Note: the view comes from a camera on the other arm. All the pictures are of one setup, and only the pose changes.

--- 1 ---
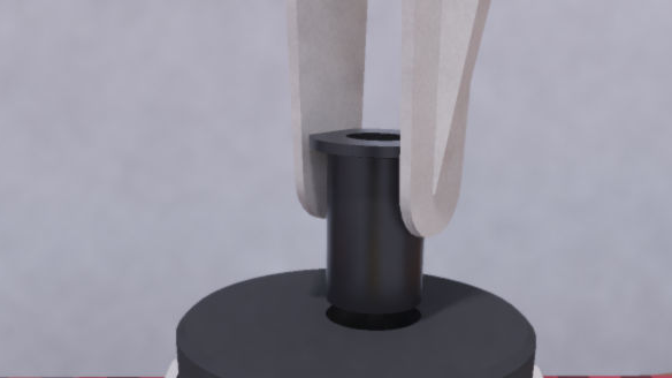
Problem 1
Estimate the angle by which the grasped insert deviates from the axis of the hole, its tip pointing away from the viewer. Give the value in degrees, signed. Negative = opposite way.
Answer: 0

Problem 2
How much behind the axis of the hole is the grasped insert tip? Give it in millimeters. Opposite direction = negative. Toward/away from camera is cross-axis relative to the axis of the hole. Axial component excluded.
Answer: 0

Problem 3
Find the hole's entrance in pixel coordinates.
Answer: (373, 313)

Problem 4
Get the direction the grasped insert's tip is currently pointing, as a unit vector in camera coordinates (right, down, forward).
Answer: [-0.03, 0.93, 0.36]

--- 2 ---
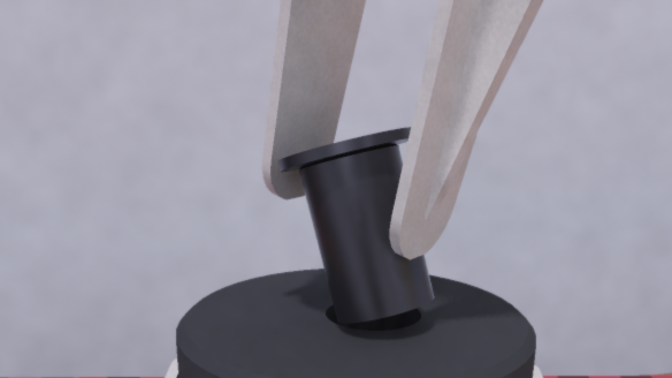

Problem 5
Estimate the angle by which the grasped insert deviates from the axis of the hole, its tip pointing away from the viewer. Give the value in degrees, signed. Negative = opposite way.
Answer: -10

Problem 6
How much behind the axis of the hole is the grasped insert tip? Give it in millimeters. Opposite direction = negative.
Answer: -7

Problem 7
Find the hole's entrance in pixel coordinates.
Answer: (373, 313)

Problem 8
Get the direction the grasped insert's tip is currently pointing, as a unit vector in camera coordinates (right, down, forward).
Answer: [0.24, 0.95, 0.18]

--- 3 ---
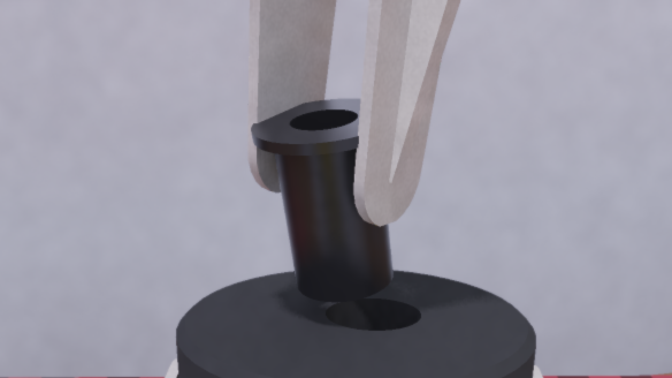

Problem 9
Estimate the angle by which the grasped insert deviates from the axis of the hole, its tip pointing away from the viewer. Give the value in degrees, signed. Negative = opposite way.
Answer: 11

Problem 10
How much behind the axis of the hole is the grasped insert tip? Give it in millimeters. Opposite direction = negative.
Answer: -1

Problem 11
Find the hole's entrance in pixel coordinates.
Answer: (373, 313)

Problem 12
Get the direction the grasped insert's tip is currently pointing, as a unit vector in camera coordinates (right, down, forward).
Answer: [0.09, 0.85, 0.52]

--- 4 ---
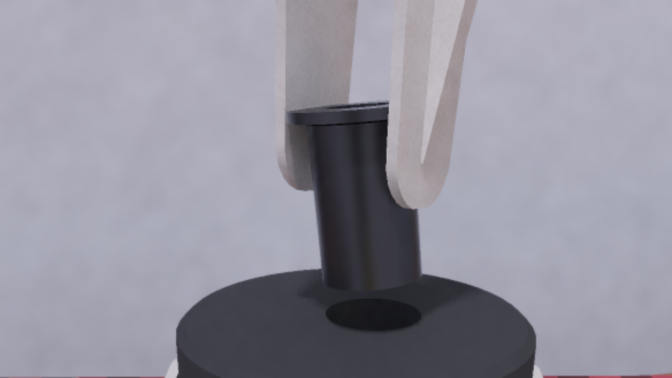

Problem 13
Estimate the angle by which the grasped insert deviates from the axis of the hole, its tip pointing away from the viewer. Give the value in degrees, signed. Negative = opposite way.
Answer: -2

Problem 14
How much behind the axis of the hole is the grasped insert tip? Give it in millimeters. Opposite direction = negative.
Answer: -5

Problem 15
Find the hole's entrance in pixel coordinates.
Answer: (373, 313)

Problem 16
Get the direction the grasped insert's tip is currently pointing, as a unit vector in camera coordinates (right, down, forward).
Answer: [0.08, 0.94, 0.32]

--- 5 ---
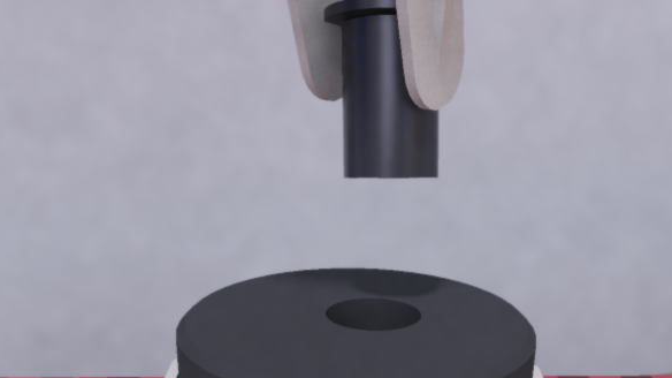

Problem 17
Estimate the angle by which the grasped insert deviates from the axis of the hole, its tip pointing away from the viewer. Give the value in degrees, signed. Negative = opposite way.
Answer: -10

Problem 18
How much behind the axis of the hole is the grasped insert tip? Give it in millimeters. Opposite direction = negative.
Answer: 9

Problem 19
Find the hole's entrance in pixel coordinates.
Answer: (373, 313)

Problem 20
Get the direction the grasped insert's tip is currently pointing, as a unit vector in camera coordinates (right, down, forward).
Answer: [0.00, 0.98, 0.18]

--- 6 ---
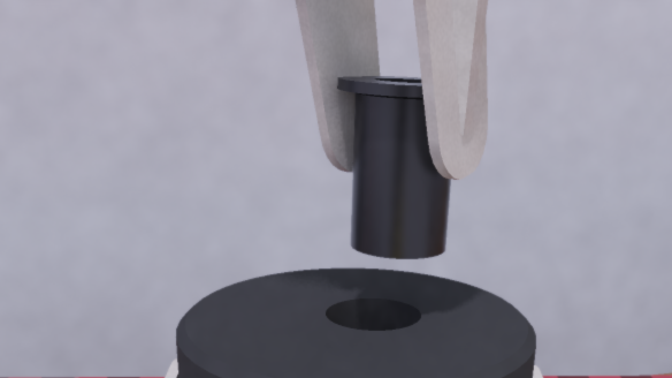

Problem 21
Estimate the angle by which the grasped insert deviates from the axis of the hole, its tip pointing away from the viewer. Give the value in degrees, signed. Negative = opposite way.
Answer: 0

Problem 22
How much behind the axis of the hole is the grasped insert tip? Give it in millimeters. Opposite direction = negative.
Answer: 3

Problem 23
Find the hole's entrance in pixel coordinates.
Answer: (373, 313)

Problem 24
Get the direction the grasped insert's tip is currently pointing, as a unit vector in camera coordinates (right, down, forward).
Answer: [-0.05, 0.93, 0.36]

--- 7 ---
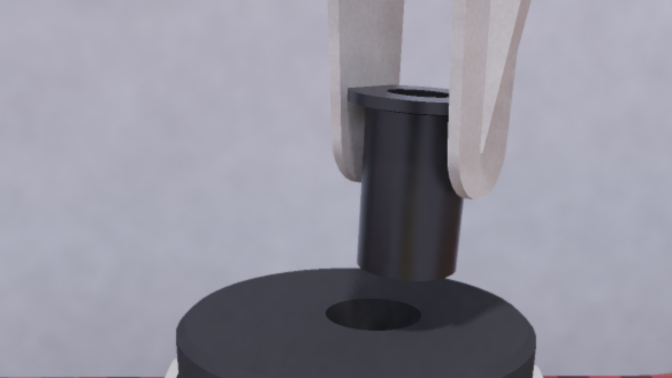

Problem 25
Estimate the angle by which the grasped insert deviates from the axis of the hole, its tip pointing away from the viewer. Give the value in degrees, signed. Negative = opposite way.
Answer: 2

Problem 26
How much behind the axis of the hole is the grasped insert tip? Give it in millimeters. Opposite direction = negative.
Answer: -4

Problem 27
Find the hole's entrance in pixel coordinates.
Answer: (373, 313)

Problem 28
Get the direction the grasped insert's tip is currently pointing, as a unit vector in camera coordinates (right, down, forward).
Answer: [-0.07, 0.92, 0.38]

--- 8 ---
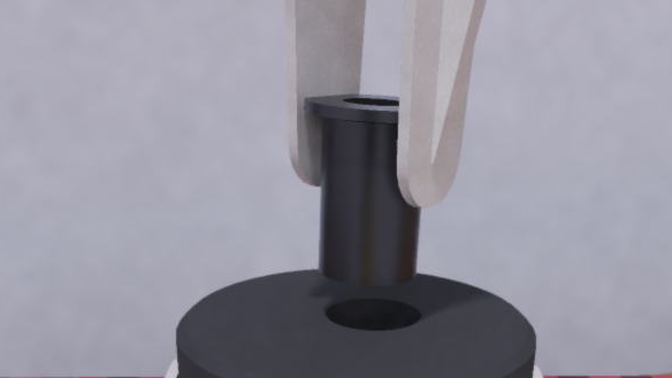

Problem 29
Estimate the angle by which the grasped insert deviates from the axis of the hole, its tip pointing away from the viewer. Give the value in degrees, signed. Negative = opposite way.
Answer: 1

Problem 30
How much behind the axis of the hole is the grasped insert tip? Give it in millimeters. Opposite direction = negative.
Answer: -2

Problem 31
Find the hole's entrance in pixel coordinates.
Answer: (373, 313)

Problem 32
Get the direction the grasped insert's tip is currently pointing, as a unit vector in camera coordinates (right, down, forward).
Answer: [-0.06, 0.92, 0.38]
